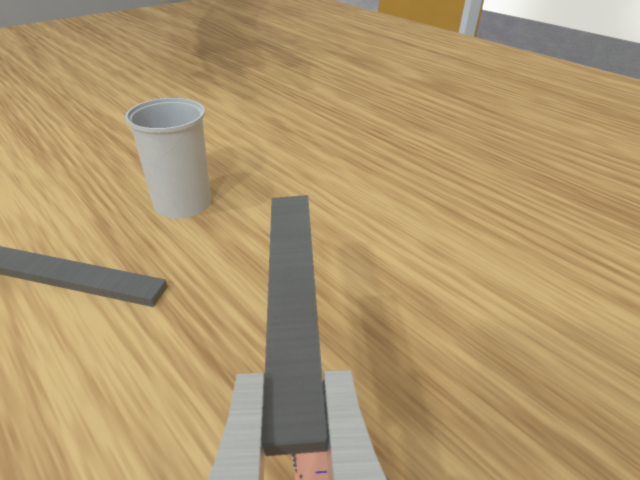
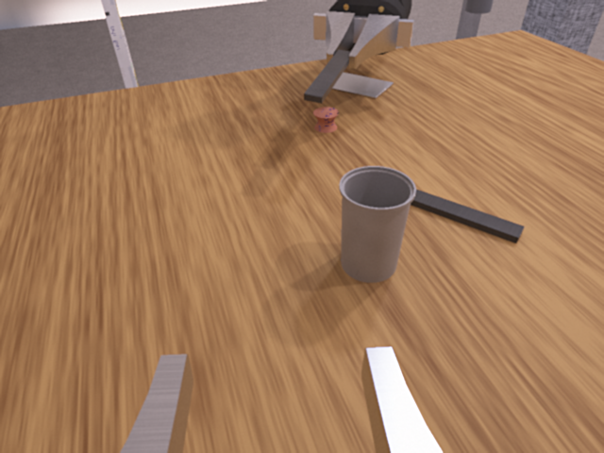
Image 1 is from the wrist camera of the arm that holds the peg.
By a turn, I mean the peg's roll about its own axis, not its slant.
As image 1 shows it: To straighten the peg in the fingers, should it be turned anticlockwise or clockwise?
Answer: Clockwise
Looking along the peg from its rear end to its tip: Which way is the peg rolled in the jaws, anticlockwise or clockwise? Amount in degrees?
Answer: Anticlockwise, 4°
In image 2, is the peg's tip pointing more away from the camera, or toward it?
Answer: Toward
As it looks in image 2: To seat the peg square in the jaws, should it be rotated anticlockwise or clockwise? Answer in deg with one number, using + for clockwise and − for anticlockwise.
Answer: -4
